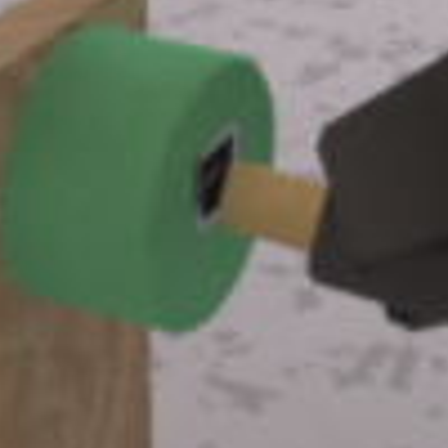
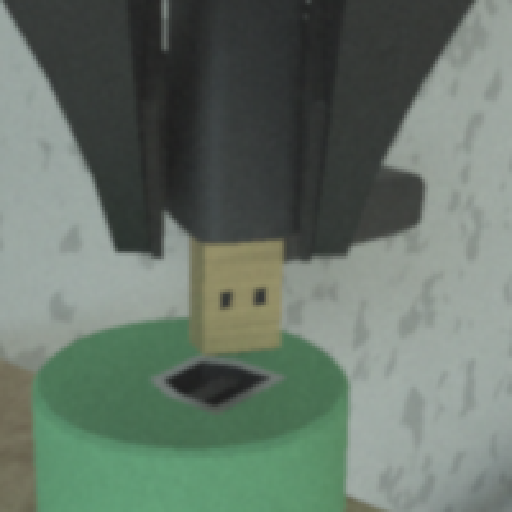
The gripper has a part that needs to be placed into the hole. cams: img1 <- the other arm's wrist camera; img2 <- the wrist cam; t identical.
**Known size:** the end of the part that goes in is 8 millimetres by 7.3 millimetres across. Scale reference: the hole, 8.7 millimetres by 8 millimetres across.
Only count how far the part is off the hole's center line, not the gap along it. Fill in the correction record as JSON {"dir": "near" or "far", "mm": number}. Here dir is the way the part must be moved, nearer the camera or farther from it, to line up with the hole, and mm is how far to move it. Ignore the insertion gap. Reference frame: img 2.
{"dir": "near", "mm": 1.8}
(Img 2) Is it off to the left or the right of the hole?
right
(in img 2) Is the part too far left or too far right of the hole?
right
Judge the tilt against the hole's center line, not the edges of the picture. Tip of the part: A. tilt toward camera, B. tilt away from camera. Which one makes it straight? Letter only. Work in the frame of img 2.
B
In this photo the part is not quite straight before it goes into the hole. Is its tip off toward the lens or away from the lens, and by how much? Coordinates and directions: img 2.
Toward the lens, 3°
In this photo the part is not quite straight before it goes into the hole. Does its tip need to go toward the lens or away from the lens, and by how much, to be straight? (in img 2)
Away from the lens, 3°
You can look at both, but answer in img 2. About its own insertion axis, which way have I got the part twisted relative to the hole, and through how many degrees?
Clockwise, through 31 degrees.
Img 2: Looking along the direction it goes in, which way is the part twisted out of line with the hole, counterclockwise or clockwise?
It's twisted 31° clockwise out of line.
